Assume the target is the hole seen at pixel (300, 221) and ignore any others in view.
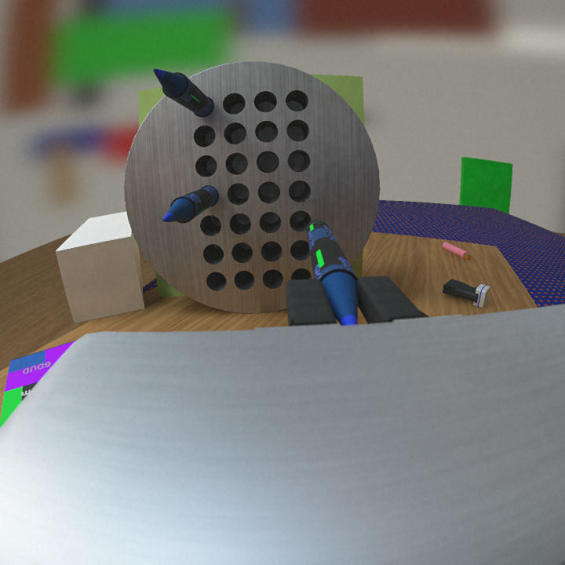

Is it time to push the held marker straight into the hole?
No. Swing the held marker's tail end 4° right, pivoting on its leading end. Shift the held marker 8 mm left. Then push it straight in.
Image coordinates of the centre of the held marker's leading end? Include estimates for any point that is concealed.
[317, 229]
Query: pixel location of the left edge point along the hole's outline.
[289, 221]
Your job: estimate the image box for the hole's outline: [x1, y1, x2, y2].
[289, 210, 311, 232]
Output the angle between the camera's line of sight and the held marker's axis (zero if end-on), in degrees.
11°
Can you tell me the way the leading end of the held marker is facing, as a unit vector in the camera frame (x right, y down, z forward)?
[0.04, -0.34, 0.94]
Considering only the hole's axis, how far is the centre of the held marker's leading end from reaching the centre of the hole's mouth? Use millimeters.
Can't tell exactly from nearly end-on: about 20 to 43 mm. A look from the side would help.
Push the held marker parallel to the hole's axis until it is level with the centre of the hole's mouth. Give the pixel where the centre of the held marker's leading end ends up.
[312, 221]
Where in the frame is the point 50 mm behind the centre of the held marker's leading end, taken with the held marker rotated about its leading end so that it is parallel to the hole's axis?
[332, 251]
